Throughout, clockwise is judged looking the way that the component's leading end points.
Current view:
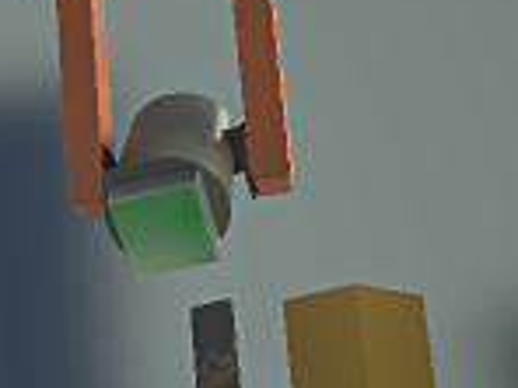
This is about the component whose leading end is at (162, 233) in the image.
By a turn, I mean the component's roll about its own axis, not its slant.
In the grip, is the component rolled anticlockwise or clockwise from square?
Clockwise

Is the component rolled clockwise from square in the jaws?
Yes
